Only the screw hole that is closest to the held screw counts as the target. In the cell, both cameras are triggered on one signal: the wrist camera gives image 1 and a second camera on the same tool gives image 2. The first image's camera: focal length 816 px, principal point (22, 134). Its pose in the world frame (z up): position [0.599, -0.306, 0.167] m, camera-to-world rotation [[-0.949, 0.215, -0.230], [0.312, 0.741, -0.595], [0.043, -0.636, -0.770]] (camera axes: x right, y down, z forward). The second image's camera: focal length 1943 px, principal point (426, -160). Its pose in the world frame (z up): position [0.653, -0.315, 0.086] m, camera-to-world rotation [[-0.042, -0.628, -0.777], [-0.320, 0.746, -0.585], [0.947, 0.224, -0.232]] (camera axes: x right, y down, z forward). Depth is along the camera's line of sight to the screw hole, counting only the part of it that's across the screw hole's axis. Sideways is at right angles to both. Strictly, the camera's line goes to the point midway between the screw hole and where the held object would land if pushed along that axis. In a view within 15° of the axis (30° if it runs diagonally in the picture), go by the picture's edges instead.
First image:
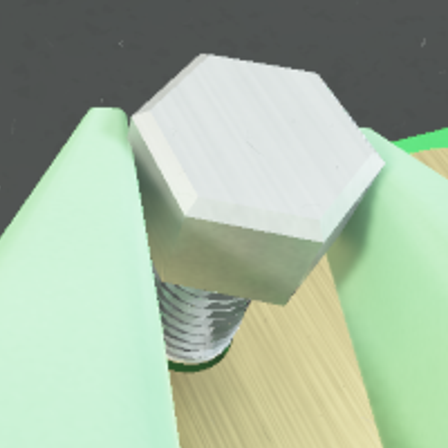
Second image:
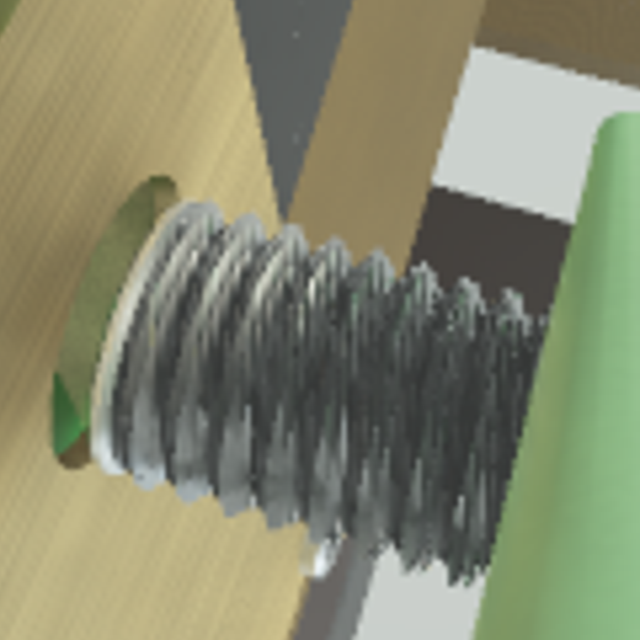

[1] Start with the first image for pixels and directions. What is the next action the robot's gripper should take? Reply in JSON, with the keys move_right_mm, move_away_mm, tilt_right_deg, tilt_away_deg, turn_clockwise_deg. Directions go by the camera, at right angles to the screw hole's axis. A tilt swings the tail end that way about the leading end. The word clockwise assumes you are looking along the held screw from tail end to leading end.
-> {"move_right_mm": -0.1, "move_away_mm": 0.2, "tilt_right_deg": 0, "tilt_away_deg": 0, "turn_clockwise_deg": 0}
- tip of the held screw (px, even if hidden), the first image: (182, 318)
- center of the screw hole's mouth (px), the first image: (180, 321)
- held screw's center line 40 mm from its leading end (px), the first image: (247, 160)
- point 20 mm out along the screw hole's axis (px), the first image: (207, 255)
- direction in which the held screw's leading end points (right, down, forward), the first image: [-0.04, 0.64, 0.77]
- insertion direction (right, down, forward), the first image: [-0.04, 0.64, 0.77]
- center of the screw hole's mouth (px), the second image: (120, 320)
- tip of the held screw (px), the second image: (145, 332)
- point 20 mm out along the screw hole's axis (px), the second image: (458, 425)
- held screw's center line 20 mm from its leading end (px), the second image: (487, 436)
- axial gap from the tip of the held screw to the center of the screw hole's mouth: 1.7 mm
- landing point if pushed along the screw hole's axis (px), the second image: (118, 323)
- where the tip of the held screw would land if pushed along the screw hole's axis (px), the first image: (180, 323)
